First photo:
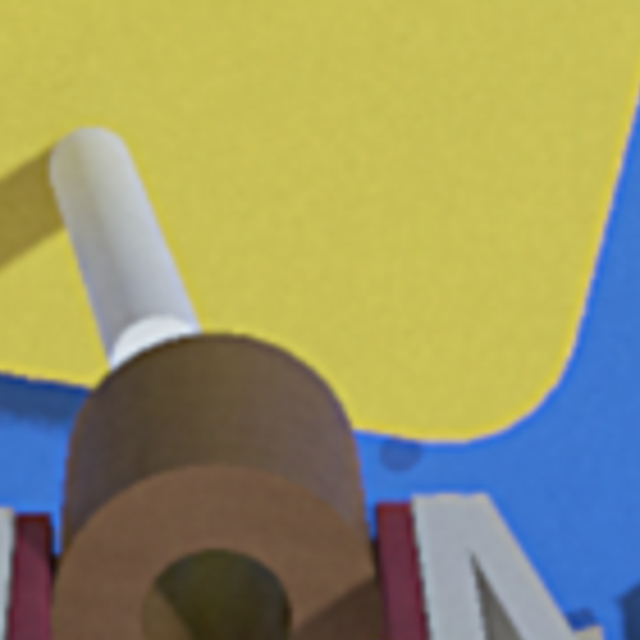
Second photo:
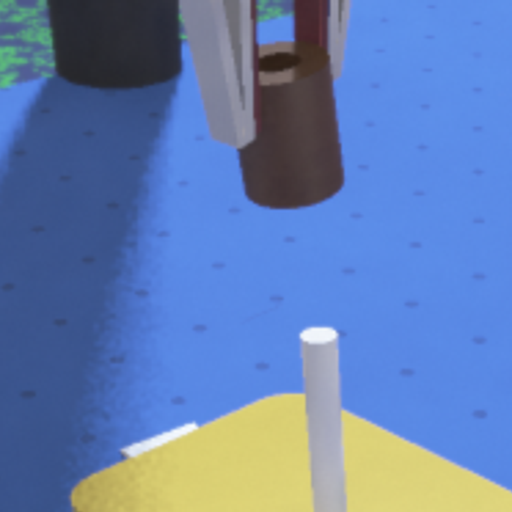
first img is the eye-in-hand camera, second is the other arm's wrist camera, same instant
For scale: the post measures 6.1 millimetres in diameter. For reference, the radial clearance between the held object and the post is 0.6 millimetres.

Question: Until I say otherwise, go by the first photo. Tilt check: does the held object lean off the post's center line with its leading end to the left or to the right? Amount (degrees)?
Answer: Right, 7 degrees
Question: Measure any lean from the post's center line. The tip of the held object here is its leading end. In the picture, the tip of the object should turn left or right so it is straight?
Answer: left
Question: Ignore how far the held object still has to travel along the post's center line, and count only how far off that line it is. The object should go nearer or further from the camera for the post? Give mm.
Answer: Further, 2.6 mm.
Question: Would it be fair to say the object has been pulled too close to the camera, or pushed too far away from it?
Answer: pulled
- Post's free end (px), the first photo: (160,364)
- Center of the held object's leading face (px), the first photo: (212,468)
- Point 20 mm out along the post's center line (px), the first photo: (203,484)
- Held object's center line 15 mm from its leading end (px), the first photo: (215,581)
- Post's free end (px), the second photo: (318,335)
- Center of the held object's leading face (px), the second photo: (294,186)
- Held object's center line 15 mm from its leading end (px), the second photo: (280,91)
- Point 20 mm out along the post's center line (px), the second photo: (311,217)
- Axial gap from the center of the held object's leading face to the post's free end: 24.6 mm
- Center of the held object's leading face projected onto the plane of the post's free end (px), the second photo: (305,331)
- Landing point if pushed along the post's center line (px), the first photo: (158,322)
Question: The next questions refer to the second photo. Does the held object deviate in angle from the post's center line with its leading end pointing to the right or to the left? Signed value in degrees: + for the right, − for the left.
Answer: 4
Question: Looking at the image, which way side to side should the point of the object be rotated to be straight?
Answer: Left
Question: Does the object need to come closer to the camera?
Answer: Yes.
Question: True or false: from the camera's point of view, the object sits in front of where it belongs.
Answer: False
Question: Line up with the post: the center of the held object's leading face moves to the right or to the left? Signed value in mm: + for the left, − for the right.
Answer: -2.2
